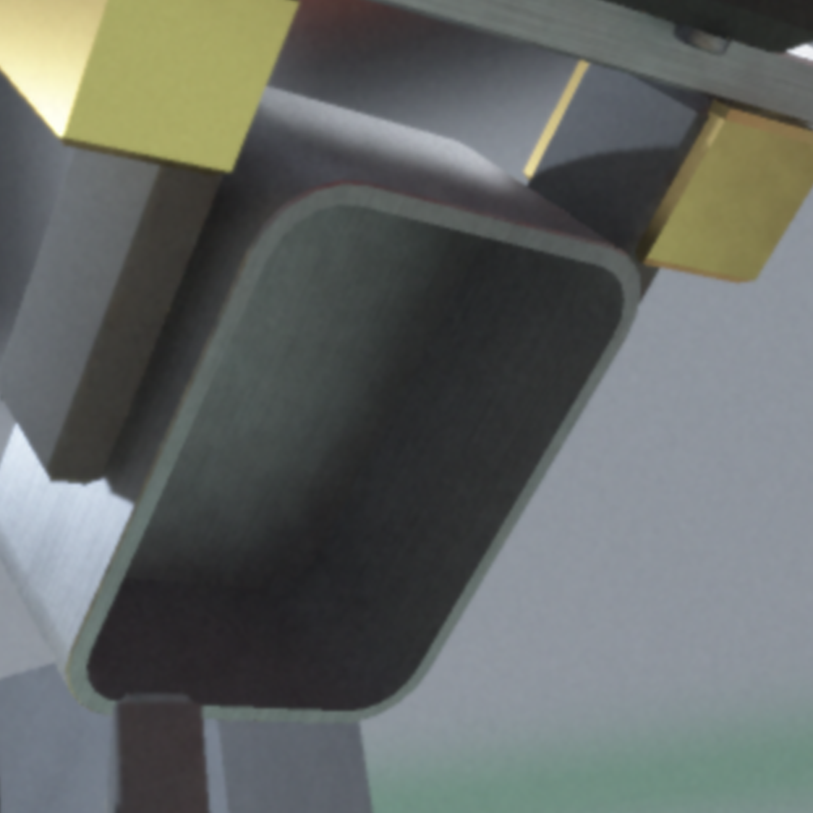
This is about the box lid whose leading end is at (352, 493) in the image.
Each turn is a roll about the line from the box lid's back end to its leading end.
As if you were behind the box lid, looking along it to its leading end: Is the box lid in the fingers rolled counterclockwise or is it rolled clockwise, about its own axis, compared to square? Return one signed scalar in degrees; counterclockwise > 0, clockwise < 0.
2

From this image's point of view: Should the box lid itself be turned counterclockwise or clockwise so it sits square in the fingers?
counterclockwise

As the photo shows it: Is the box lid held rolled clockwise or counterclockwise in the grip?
clockwise

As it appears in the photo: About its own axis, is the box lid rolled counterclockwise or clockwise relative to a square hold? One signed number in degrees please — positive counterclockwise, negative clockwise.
-2
